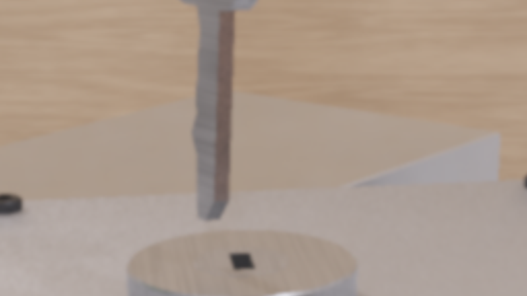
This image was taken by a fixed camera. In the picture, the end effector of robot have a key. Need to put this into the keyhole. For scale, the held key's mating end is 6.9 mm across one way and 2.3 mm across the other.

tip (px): (208, 218)
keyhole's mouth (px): (241, 261)
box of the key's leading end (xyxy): [197, 216, 219, 221]
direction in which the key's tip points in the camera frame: [-0.04, 0.93, 0.36]
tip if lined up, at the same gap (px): (241, 221)
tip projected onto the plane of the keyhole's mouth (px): (209, 258)

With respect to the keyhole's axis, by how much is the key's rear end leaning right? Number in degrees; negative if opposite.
3

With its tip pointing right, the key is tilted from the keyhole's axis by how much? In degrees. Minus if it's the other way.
-3

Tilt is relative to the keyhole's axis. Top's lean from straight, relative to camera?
4° away from the camera.

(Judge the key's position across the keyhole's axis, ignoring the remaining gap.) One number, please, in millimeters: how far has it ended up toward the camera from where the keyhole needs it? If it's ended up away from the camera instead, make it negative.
-1.8 mm

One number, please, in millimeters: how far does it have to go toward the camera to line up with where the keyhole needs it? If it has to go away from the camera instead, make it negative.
+1.8 mm

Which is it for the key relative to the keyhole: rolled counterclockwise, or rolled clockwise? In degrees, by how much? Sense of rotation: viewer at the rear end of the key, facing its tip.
23 degrees counterclockwise
